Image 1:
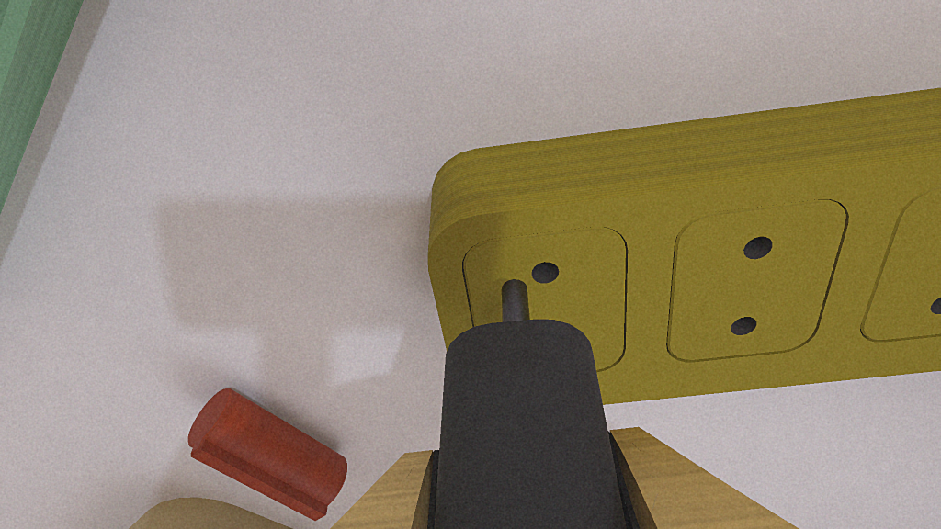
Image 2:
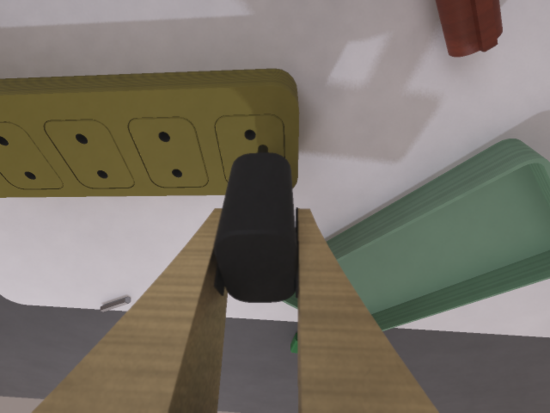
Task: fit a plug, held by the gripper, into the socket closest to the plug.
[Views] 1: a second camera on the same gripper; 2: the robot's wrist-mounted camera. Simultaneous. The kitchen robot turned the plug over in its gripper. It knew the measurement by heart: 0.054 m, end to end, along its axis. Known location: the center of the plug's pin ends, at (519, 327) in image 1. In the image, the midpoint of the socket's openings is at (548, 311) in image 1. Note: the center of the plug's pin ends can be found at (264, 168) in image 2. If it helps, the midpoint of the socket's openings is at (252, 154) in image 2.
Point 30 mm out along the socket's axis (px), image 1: (571, 444)
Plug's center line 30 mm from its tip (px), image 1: (528, 475)
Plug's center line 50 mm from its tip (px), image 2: (258, 262)
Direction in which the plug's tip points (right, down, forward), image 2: [0.00, -0.67, 0.74]
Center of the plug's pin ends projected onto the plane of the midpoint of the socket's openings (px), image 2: (265, 160)
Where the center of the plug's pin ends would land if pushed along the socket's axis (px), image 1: (516, 303)

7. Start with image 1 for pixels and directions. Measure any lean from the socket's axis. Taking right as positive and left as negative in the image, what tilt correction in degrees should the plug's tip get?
-1.8°

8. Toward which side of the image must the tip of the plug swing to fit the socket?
Left

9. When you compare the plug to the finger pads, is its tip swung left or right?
Right

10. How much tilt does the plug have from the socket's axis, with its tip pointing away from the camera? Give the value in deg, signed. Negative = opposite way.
0.0

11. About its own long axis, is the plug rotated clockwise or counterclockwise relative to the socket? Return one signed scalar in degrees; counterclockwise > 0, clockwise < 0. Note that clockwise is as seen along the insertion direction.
0.0

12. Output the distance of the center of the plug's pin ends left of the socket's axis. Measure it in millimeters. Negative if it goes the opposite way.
5.7

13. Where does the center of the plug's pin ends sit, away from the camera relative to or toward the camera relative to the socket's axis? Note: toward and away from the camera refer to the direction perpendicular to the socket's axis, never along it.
Toward
